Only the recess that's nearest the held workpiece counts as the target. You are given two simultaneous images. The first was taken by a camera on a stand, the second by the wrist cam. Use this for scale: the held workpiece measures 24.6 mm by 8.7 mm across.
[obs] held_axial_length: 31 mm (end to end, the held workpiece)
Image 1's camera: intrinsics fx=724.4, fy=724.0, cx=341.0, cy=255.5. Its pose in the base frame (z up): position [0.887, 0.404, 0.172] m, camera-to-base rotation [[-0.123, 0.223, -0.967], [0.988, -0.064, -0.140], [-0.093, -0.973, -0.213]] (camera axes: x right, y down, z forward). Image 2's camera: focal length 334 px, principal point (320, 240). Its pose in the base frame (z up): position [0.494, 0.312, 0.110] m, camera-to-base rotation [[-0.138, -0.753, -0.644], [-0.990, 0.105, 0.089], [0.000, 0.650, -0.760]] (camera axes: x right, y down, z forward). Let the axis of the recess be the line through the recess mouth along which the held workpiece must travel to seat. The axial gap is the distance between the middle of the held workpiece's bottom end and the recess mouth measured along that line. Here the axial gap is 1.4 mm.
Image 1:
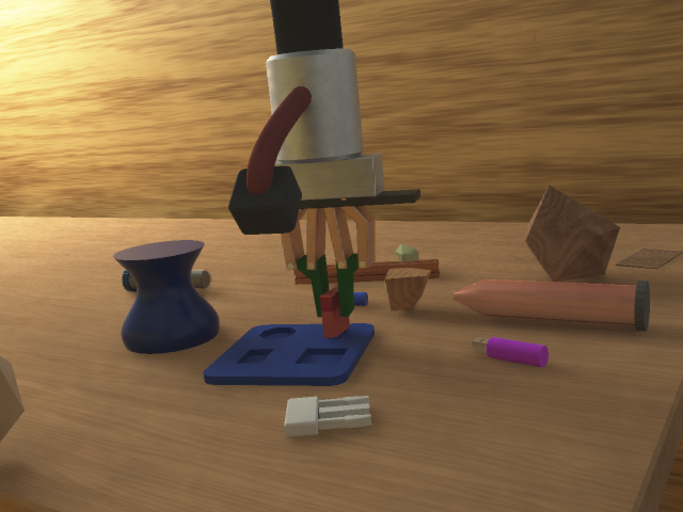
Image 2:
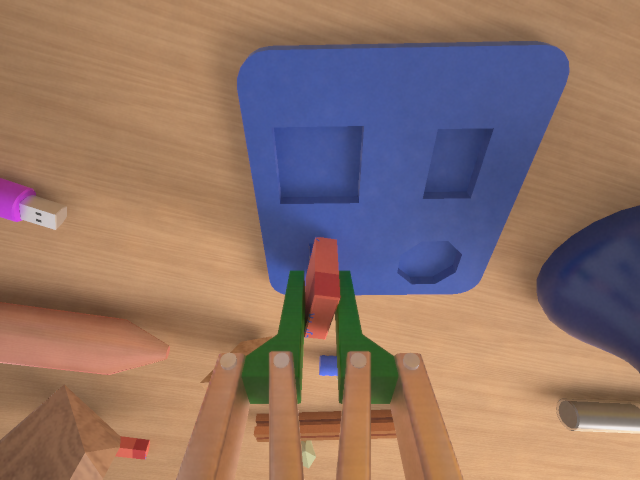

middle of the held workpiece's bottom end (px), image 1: (337, 332)
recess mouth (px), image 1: (339, 332)
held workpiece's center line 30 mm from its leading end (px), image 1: (333, 292)
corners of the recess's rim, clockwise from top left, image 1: (337, 326), (349, 326), (341, 338), (328, 338)
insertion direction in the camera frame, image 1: [0.09, 0.97, 0.21]
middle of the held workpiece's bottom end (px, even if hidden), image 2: (320, 258)
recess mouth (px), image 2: (320, 265)
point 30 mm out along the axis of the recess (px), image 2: (320, 322)
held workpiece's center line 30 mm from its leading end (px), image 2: (320, 317)
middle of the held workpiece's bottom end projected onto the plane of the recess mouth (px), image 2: (320, 256)
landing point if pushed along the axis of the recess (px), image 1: (337, 334)
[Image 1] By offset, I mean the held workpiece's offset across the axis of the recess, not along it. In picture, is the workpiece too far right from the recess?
No
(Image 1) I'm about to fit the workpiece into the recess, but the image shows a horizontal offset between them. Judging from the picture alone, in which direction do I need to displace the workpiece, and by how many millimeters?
Right, 1.4 mm.
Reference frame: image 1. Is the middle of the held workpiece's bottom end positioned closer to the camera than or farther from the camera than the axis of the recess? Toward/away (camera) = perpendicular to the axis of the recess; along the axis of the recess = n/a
closer
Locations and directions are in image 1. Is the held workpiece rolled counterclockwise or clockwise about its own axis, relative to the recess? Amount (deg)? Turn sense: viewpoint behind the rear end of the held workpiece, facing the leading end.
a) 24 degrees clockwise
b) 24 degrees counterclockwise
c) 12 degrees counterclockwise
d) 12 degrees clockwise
d
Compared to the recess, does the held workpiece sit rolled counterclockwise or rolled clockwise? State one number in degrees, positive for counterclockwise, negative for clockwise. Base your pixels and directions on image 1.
-12
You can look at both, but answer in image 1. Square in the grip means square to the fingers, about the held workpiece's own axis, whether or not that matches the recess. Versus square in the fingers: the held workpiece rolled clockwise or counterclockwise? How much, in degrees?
clockwise, 11 degrees
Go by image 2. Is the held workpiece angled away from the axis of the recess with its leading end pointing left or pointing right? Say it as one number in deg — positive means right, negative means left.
0
